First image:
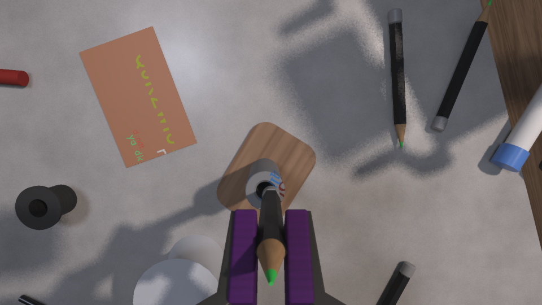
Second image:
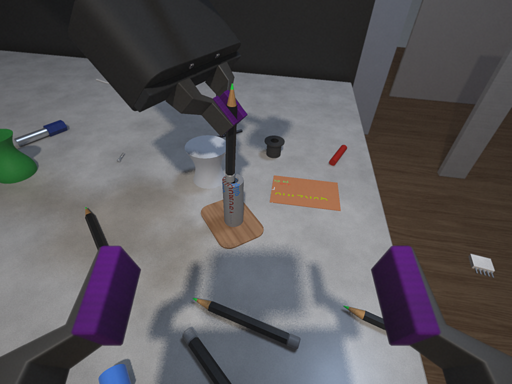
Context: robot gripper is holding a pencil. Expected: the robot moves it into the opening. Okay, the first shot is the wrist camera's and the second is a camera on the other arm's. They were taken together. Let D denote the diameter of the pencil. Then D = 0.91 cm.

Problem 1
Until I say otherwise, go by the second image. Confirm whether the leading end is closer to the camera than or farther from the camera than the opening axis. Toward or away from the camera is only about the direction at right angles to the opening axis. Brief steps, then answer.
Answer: The second image: leading end at (229, 180), opening at (232, 179)
The first image: leading end at (271, 193), opening at (265, 191)
Let g be the gap along the axis, d the offset away from the second image's camera, and s the offset to the right in the second image
s ≈ -3.0 mm
In the second image it looks -0.9 mm out along the axis: 0.78 g + 0.62 d = -0.9
In the first image it looks 3.1 mm across the axis (right is positive): -0.86 d - 0.51 s = 3.1
Solving: g = 0.3 mm, d = -1.8 mm
Final answer: Closer

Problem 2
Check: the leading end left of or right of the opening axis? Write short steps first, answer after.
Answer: Leading end at (229, 180), opening at (232, 179)
Gap along the axis ≈ 0.3 mm
Pushed straight in, it lands at (229, 180)
Its miss has a component of 3.0 px left
Scale that way ≈ 1.01 px/mm
Offset = 3.0 / 1.01 = 3.0 mm
Final answer: Left
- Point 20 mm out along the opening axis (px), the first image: (265, 200)
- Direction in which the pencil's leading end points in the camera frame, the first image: [0.00, -0.07, 1.00]
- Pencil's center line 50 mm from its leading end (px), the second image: (231, 136)
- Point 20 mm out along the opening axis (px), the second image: (232, 163)
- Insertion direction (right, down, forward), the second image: [-0.04, 0.75, 0.66]
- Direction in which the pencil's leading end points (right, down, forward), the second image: [-0.08, 0.76, 0.65]
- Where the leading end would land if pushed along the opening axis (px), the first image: (271, 193)

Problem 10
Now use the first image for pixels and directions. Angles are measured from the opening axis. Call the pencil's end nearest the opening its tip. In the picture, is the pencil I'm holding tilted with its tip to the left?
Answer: No

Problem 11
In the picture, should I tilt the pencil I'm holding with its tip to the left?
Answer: Yes
